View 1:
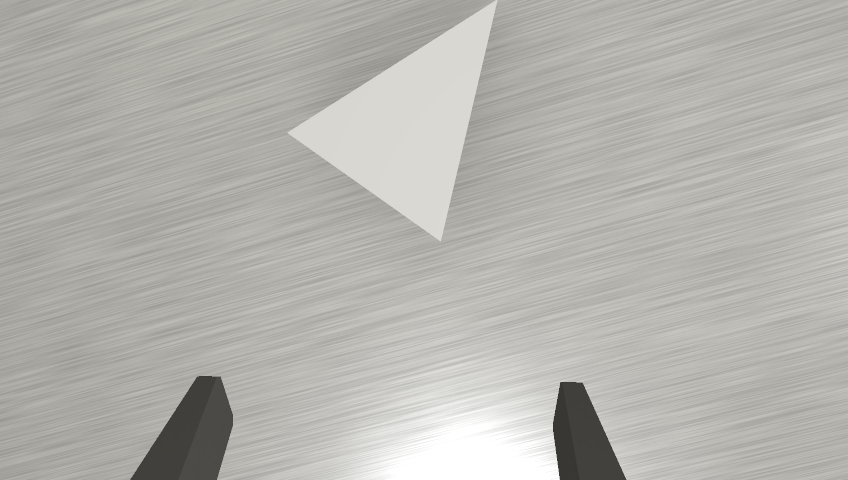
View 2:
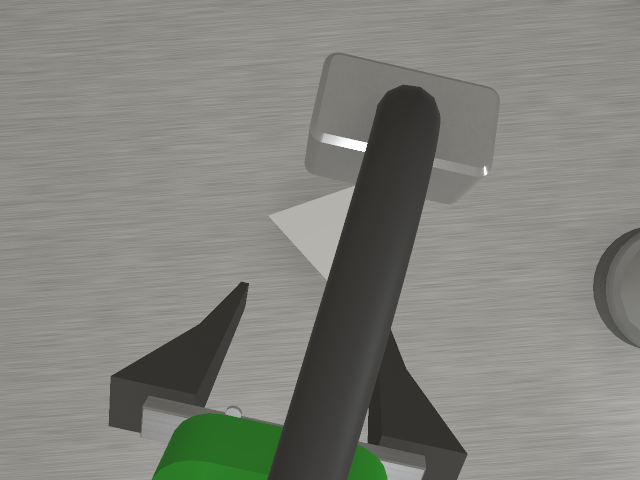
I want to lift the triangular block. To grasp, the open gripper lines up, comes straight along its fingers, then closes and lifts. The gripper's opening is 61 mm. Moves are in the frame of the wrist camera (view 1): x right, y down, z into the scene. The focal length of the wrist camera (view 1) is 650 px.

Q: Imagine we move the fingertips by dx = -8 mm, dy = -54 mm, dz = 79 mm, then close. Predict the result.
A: It slips out of the fingers as they lift.

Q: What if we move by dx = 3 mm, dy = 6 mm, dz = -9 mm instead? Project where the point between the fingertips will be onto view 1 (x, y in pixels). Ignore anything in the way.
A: [405, 446]

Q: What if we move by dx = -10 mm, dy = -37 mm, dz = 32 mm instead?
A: [356, 207]

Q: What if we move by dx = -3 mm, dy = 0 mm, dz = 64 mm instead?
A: [391, 343]

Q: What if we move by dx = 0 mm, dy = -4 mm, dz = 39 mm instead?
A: [398, 344]

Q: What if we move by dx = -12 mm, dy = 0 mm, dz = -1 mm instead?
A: [323, 400]

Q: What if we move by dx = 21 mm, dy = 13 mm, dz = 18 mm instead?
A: [494, 438]

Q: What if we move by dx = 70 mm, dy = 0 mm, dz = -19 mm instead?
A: [831, 428]

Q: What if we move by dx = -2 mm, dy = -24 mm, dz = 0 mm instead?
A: [380, 271]
